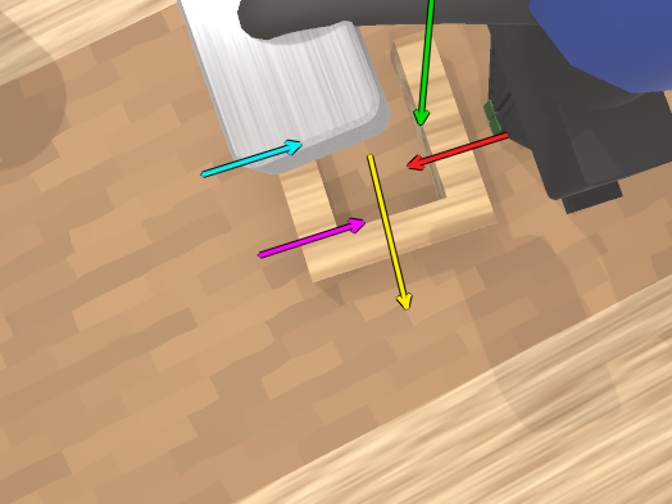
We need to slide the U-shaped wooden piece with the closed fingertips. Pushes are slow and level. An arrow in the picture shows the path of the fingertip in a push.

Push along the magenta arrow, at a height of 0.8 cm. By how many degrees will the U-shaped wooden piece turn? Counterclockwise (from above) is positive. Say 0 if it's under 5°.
8
